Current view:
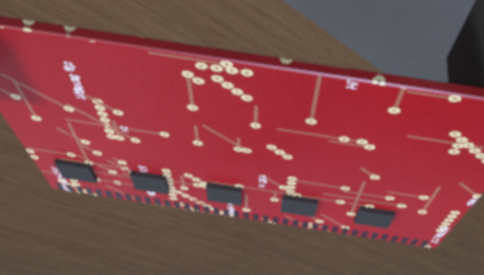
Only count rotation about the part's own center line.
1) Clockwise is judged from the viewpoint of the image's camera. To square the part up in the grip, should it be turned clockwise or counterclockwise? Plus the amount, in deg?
10 degrees counterclockwise
